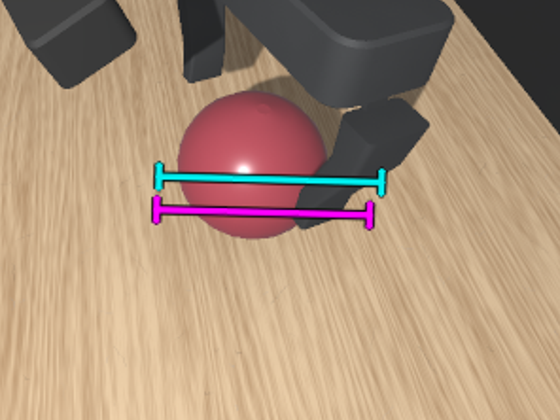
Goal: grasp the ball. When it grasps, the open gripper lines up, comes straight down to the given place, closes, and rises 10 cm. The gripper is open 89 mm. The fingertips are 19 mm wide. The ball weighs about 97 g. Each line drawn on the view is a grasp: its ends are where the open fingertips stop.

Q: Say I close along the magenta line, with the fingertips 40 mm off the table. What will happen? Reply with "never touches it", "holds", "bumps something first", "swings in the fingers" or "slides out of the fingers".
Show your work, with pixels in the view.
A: Open fingertips: (156, 209) and (369, 215)
Way in: clear.
The fingers overlap it by 17 mm from their tips.
They meet a corner or a slope.
That's too steep for friction to hold.
Answer: slides out of the fingers
